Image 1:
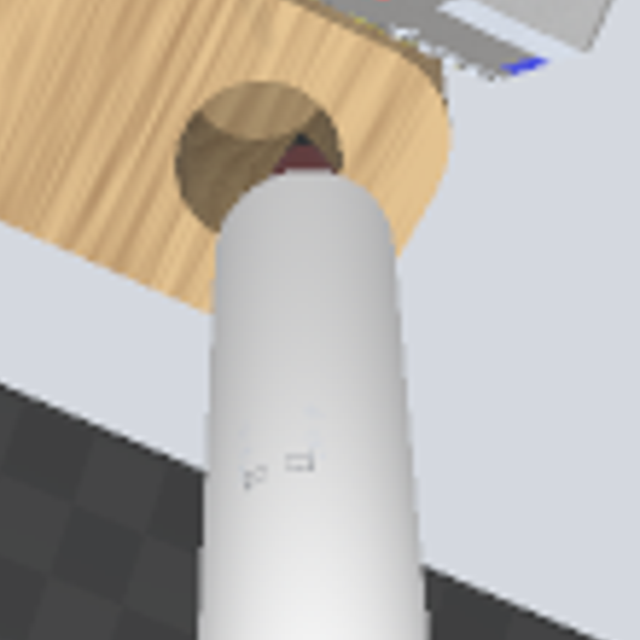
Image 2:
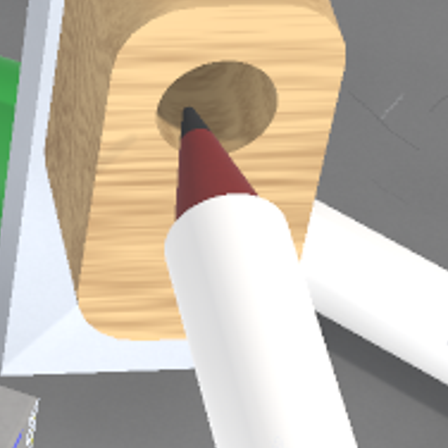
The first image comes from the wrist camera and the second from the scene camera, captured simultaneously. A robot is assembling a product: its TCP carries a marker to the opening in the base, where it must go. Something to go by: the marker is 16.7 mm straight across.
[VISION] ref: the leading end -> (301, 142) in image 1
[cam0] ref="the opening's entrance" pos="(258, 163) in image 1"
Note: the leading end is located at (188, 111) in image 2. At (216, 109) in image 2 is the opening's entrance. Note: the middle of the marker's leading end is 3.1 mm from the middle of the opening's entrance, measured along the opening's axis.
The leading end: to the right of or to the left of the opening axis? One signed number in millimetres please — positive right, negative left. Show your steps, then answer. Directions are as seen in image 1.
Leading end at (301, 142), opening at (258, 163)
Gap along the axis ≈ 3.1 mm
Pushed straight in, it lands at (301, 130)
Its miss has a component of 43.2 px right
Scale that way ≈ 9.72 px/mm
Offset = 43.2 / 9.72 = 4.4 mm
Answer: 4.4
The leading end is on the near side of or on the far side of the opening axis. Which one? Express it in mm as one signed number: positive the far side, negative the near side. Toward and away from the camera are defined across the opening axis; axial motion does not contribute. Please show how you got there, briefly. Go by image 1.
Image 1: leading end at (301, 142), opening at (258, 163)
Image 2: leading end at (188, 111), opening at (216, 109)
Let g be the gap along the axis, d the offset away from image 1's camera, and s the offset to the right in image 1
s ≈ 4.4 mm
In image 1 it looks -2.0 mm out along the axis: 0.38 g + 0.92 d - 0.02 s = -2.0
In image 2 it looks -0.9 mm out along the axis: 0.67 g - 0.08 d - 0.74 s = -0.9
Solving: g = 3.1 mm, d = -3.4 mm
Answer: -3.4
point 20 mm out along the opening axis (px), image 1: (256, 247)
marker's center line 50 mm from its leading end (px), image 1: (306, 374)
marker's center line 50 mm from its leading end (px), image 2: (261, 363)
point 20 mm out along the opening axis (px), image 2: (245, 204)
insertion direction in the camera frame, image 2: [-0.12, -0.73, 0.67]
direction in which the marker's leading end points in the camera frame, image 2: [-0.12, -0.73, 0.67]
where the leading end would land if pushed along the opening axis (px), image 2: (184, 97)
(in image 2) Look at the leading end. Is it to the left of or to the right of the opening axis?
left
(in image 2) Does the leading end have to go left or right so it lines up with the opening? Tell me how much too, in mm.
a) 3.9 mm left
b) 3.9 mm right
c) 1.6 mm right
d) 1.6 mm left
b
